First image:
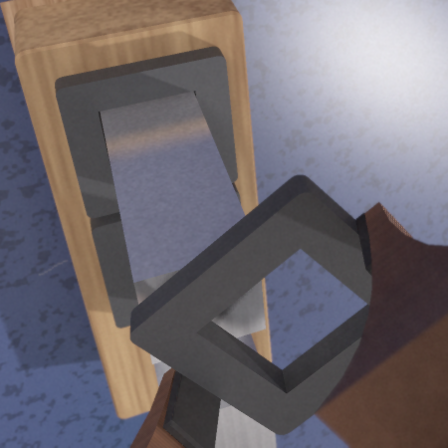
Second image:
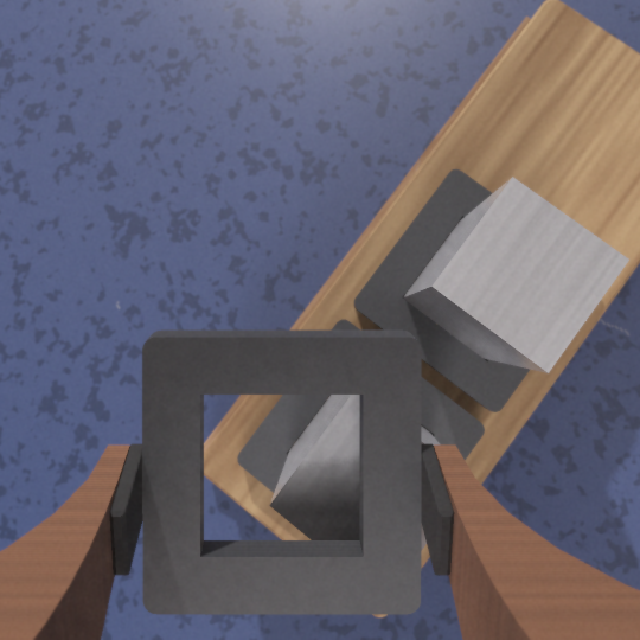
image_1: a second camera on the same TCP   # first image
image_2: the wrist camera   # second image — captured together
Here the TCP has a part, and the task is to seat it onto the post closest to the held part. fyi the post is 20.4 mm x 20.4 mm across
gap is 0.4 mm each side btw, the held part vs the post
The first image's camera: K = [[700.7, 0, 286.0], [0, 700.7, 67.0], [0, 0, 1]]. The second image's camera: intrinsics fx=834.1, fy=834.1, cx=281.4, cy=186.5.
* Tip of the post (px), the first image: (204, 307)
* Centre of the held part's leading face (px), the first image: (288, 302)
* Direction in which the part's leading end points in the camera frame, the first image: [-0.16, -0.42, 0.89]
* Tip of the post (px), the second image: (370, 493)
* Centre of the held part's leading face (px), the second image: (281, 462)
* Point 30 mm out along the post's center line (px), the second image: (381, 549)
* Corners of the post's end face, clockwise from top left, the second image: (355, 389), (471, 480), (385, 601), (269, 505)
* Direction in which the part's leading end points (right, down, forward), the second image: [0.00, -0.02, 1.00]
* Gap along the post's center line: 6.8 mm
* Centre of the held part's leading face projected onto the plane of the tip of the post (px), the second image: (284, 455)
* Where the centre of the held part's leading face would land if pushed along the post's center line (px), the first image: (275, 272)
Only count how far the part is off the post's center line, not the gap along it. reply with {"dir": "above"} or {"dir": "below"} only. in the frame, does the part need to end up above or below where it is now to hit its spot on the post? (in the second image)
{"dir": "below"}
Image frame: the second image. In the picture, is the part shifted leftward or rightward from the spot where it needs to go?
It's shifted leftward.
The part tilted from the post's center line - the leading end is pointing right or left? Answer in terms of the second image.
Left
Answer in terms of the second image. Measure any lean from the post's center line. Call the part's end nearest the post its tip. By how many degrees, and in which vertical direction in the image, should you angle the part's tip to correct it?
10° down
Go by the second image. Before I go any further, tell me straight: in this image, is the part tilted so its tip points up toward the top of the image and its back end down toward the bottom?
Yes
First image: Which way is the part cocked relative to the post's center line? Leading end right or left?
Right
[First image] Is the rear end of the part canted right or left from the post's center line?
Left
